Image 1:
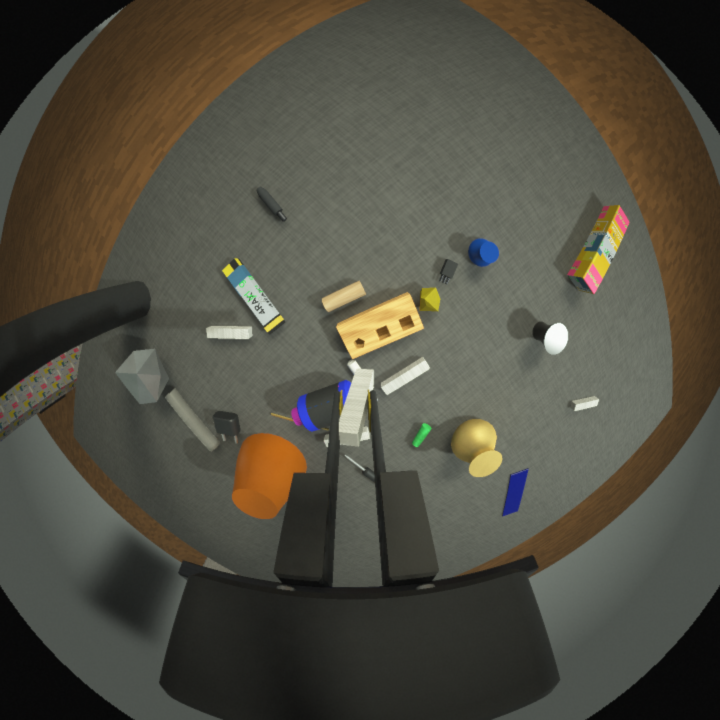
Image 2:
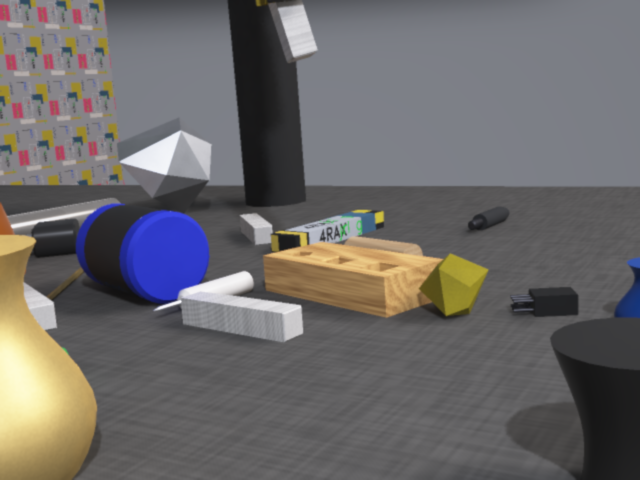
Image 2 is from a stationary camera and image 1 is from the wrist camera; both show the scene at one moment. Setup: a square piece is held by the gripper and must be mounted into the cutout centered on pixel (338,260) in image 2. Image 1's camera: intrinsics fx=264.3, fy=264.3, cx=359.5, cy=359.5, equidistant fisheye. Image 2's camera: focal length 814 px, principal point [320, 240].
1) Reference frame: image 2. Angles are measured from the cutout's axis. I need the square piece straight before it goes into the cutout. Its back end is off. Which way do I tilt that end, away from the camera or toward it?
Toward the camera.

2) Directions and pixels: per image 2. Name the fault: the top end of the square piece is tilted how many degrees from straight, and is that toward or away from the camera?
5 degrees away from the camera

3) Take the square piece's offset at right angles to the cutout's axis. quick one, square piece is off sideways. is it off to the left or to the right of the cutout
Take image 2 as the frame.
to the left

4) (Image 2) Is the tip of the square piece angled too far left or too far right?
Too far right

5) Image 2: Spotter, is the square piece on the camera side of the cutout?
No
